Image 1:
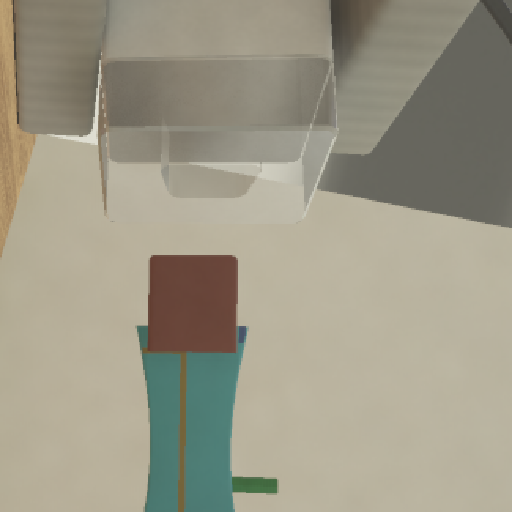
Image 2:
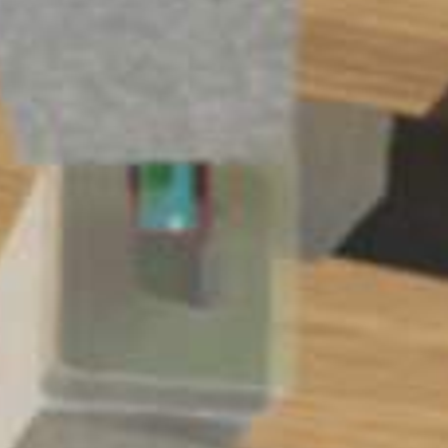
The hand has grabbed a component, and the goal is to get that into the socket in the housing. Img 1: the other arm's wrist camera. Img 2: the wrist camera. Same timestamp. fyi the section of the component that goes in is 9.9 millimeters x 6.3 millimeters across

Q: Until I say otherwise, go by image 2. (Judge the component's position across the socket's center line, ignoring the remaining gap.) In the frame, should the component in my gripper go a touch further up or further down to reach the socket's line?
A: down
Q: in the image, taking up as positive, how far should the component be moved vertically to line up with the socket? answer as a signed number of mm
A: -1.9 mm
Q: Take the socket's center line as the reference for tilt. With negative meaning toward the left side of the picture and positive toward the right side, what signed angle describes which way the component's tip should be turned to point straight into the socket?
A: -15°
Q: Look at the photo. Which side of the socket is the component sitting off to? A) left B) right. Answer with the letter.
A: A
